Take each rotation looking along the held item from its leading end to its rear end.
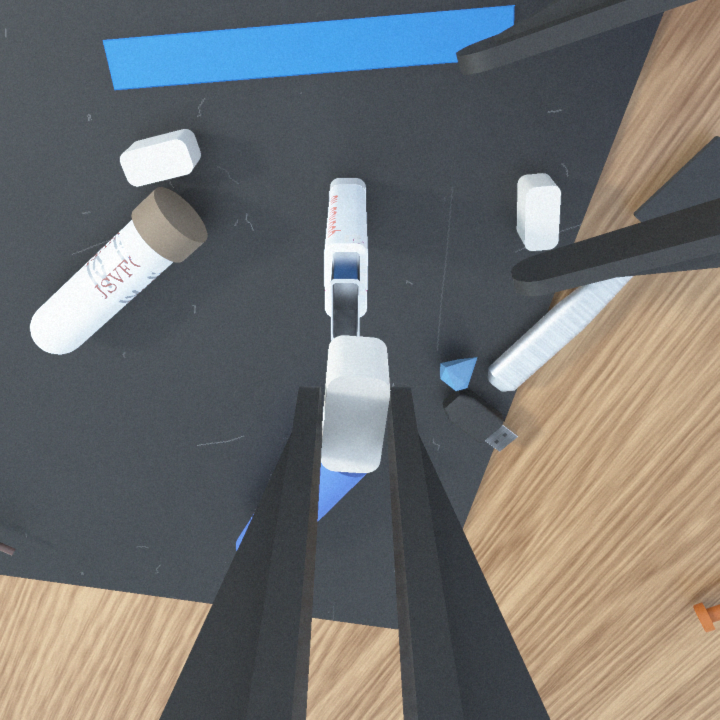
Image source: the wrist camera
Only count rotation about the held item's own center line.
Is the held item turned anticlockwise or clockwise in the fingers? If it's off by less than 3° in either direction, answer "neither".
Anticlockwise
